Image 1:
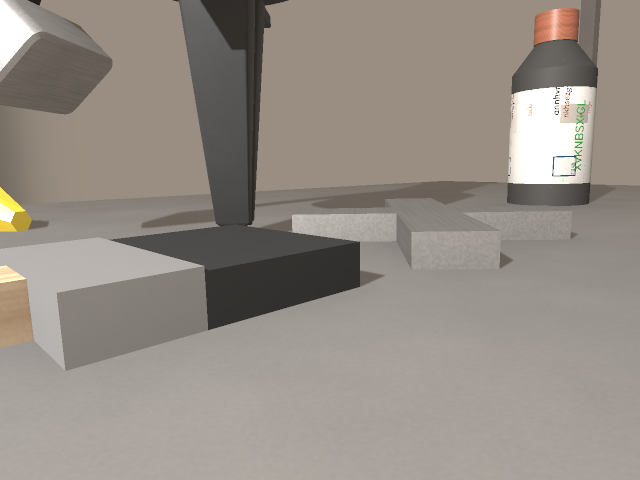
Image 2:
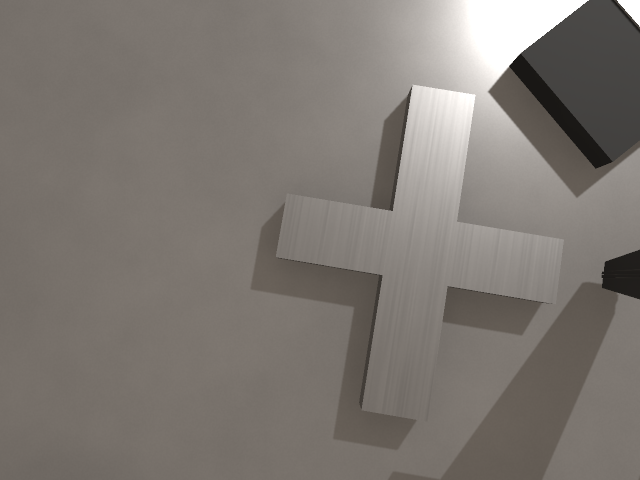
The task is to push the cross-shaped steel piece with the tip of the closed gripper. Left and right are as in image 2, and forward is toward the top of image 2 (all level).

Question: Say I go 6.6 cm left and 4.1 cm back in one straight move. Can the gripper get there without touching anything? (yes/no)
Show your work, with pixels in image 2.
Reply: Path of the gripper's tip: (619, 277) to (459, 379)
Height above the table: 0.6 cm to 0.6 cm
After 2.5 cm, a finger hits the cross-shaped steel piece at (555, 301).
Answer: no
